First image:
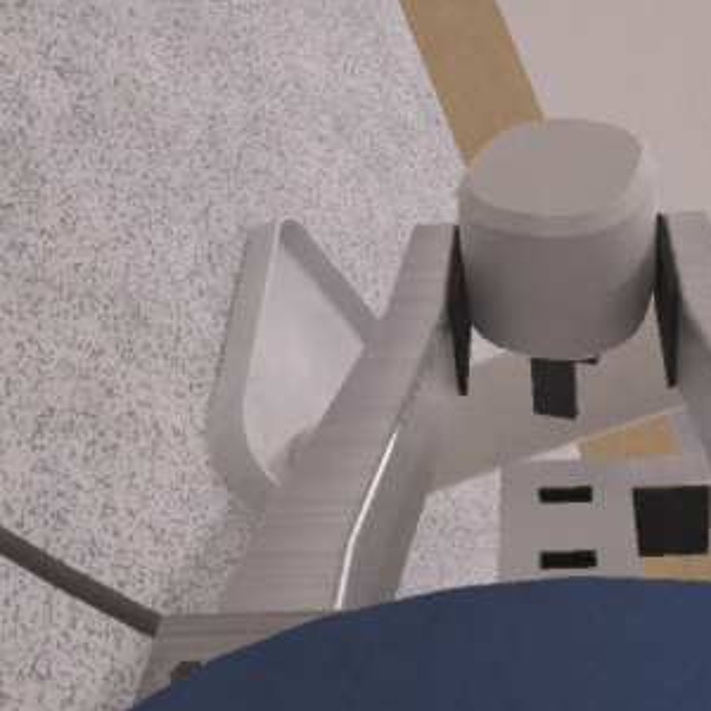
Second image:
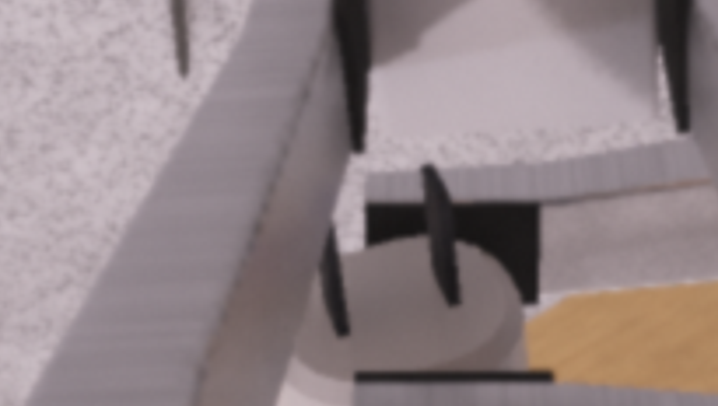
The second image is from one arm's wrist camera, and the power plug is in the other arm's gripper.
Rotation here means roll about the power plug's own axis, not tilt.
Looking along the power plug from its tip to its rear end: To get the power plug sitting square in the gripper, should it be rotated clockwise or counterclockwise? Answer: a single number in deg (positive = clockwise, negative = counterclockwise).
+17.1
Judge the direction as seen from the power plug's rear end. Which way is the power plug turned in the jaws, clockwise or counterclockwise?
Clockwise
